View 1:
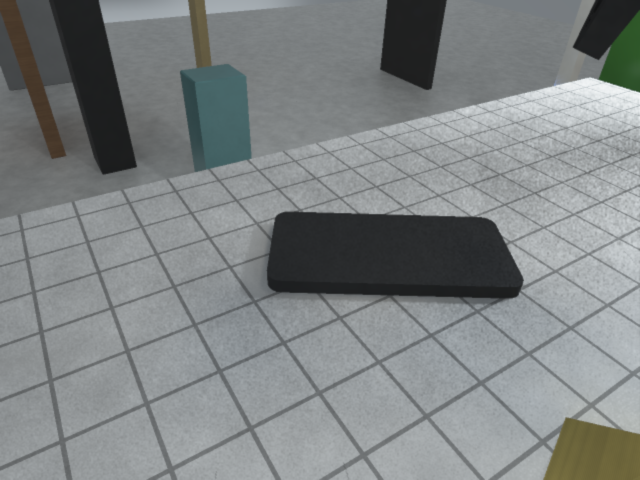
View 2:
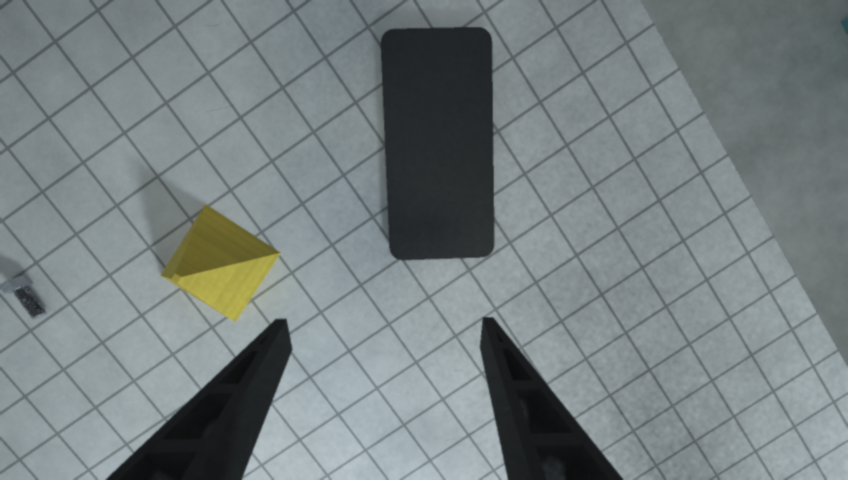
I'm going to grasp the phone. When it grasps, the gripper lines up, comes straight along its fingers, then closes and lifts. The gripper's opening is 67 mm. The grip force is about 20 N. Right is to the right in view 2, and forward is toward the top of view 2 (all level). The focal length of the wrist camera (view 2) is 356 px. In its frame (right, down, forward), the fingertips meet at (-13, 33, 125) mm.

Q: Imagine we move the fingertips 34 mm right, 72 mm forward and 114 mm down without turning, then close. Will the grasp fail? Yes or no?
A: Yes

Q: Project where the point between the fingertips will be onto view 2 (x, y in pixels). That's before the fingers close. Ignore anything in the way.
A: (451, 162)

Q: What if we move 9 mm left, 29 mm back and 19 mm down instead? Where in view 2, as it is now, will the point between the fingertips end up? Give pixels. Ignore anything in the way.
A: (368, 385)

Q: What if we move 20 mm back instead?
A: (386, 388)
